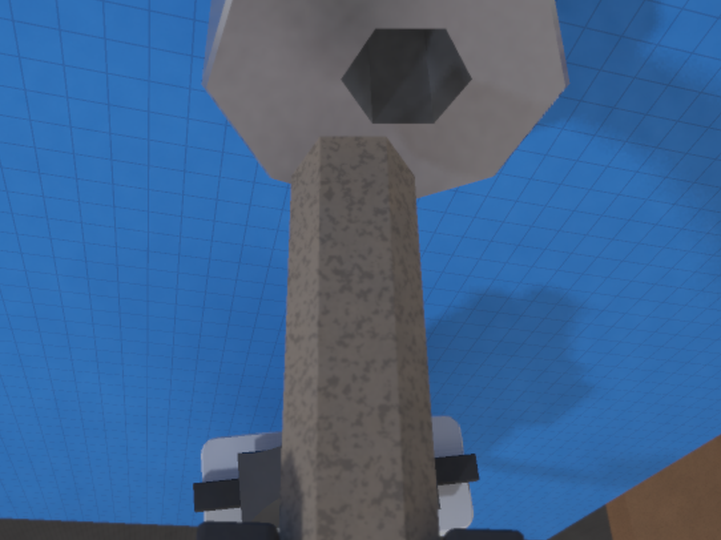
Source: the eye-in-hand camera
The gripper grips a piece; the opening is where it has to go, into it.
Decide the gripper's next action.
Shift the piece 11.9 mm to the right. Then slide it straight in.
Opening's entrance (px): (406, 79)
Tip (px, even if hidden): (353, 172)
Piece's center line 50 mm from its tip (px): (357, 407)
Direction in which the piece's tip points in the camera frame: [-0.03, -0.88, 0.47]
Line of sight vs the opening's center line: 40°
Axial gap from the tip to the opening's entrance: 25.0 mm
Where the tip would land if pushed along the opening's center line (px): (350, 84)
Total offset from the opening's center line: 11.9 mm
